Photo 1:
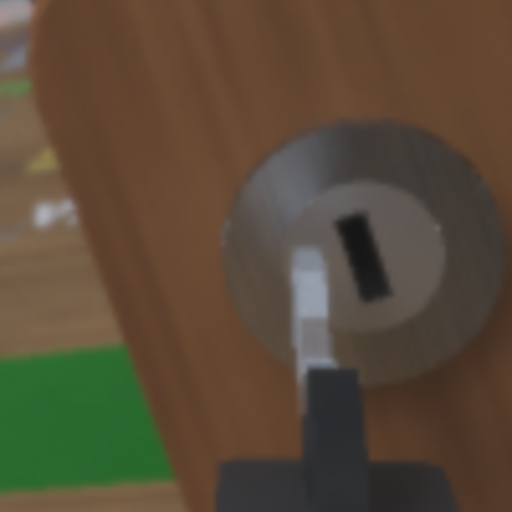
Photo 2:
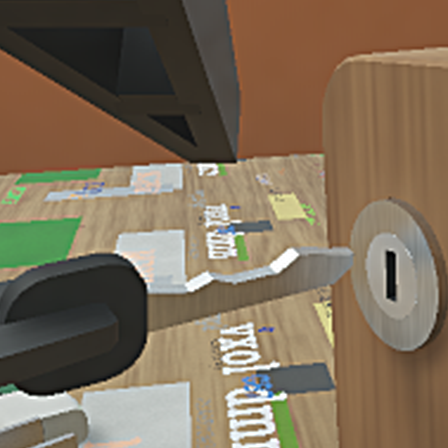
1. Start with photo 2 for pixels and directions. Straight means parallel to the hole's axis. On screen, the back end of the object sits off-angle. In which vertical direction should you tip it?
Up
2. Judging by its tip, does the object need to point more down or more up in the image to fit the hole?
down
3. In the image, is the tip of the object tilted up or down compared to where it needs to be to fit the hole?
up
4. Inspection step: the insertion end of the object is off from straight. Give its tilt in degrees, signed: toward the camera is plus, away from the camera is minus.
2°
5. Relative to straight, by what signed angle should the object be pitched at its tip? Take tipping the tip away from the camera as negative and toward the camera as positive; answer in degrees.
-2°
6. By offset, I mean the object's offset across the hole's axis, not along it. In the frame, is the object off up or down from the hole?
up
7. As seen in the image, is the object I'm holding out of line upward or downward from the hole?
upward
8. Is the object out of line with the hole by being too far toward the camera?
No
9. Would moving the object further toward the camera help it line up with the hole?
Yes
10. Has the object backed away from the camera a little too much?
Yes
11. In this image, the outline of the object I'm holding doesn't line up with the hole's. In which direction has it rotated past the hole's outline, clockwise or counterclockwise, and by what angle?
Clockwise, 19°.
